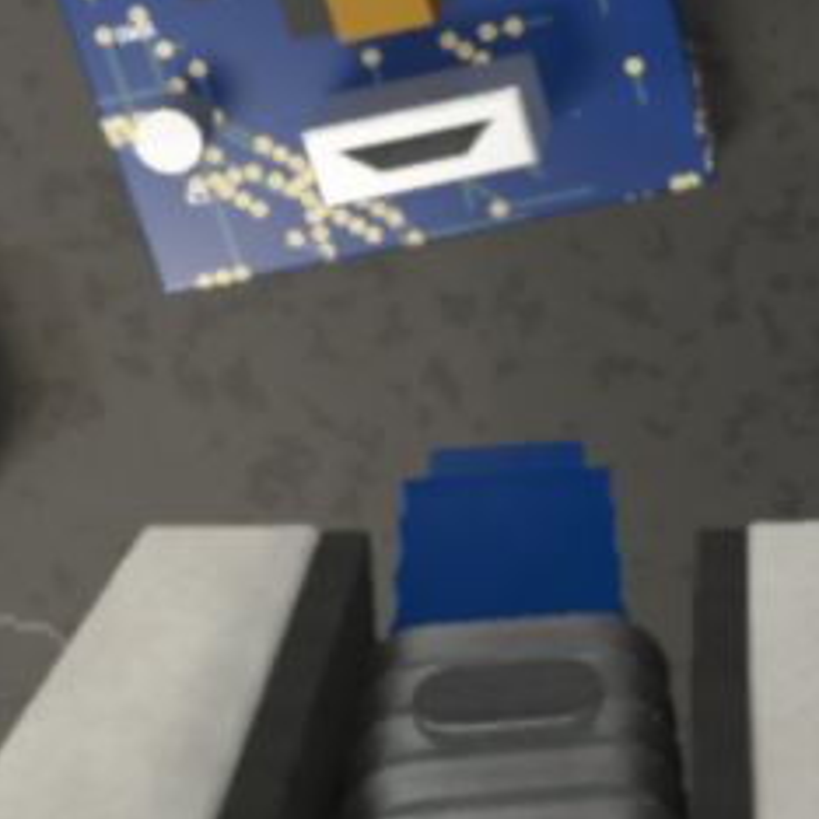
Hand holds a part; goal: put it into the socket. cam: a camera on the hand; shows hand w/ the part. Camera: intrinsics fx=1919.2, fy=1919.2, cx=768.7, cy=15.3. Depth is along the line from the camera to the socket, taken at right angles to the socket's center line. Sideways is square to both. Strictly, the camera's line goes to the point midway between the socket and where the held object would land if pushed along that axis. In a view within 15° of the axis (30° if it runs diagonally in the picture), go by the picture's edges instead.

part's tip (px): (506, 455)
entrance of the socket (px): (418, 150)
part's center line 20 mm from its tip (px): (510, 648)
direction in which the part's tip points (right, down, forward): [-0.14, -0.27, 0.95]
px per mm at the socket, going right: 14.9
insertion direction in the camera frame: [0.01, -0.31, 0.95]
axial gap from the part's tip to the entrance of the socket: 19 mm
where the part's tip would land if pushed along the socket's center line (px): (543, 313)
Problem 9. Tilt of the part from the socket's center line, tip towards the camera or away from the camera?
away
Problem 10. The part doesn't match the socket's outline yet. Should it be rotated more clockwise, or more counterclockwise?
It should be rotated more counterclockwise.
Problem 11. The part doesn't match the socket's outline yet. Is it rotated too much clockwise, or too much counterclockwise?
It's rotated too much clockwise.
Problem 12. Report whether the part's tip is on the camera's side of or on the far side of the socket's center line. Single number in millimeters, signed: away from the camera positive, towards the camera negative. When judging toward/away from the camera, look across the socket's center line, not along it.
9
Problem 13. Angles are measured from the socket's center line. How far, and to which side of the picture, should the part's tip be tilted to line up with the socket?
7° to the right
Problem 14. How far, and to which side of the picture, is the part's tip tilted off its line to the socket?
7° to the left
